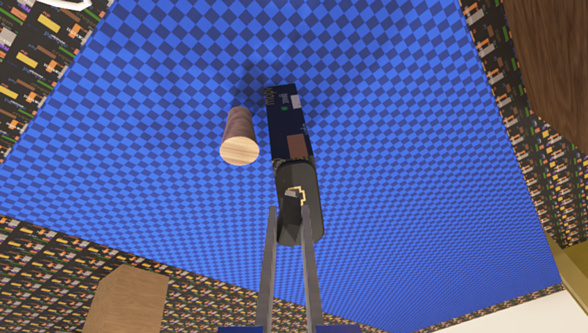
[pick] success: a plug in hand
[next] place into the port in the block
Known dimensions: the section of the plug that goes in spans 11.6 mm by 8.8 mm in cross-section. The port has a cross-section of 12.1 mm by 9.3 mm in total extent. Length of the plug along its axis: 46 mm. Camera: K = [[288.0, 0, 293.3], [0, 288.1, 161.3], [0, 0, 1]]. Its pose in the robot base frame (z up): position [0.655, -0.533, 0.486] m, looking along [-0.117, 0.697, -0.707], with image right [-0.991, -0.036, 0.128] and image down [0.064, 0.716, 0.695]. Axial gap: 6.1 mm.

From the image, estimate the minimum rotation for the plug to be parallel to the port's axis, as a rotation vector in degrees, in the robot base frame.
[14, -1, -2]
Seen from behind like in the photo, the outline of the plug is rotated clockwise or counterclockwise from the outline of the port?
clockwise
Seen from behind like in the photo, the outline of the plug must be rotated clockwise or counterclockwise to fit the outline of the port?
counterclockwise
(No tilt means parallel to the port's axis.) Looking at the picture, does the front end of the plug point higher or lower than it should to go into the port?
higher
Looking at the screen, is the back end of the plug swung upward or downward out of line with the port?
downward
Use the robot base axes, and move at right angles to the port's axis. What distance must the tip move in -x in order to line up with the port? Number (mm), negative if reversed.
+5.0
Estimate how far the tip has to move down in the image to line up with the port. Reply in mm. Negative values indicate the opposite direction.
+0.7
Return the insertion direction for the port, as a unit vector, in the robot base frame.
[-0.07, 0.62, -0.78]
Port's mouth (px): [295, 196]
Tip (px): [288, 197]
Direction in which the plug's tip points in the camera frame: [-0.02, -0.34, 0.94]
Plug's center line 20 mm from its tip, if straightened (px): [289, 204]
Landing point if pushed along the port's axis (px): [288, 195]
